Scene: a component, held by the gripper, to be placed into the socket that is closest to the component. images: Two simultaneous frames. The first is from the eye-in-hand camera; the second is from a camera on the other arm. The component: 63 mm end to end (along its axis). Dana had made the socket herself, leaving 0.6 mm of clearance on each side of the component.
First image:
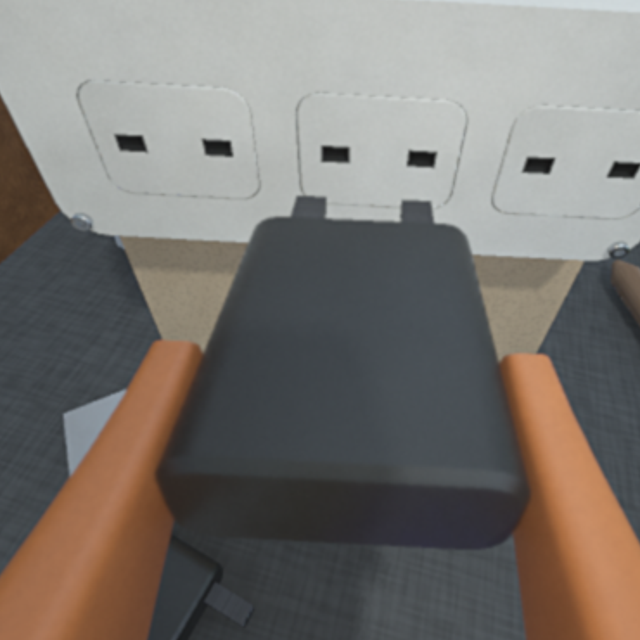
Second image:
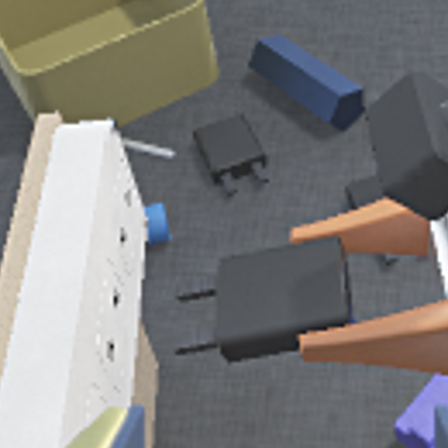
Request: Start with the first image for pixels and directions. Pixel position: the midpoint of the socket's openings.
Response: (378, 156)
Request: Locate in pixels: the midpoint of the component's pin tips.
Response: (363, 204)
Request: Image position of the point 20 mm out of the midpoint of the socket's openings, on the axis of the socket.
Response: (377, 206)
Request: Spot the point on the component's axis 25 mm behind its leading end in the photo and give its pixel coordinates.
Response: (358, 280)
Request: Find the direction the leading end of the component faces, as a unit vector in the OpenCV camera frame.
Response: [0.04, -0.58, 0.82]
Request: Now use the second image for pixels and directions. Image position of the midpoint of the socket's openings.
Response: (113, 323)
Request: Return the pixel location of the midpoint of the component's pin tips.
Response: (176, 318)
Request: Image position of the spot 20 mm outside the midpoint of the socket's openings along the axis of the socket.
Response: (167, 317)
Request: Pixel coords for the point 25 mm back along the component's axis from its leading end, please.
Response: (242, 305)
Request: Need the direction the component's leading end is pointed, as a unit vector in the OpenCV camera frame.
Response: [-0.97, 0.21, 0.12]
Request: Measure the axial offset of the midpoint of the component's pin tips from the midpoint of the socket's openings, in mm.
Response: 24.1 mm
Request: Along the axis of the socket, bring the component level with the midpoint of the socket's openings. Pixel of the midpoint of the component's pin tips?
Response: (110, 325)
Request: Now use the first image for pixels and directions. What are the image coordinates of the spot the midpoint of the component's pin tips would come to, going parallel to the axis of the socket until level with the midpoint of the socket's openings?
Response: (366, 144)
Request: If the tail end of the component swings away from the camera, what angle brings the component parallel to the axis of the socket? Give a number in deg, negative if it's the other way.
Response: 8
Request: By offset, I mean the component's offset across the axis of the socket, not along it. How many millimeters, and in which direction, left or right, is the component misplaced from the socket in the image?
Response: 3.1 mm, left
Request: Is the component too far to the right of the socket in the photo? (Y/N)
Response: N
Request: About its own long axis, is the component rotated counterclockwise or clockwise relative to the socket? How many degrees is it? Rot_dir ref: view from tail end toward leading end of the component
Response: Counterclockwise, 1 degree
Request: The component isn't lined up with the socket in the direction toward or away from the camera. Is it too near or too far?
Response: Too near
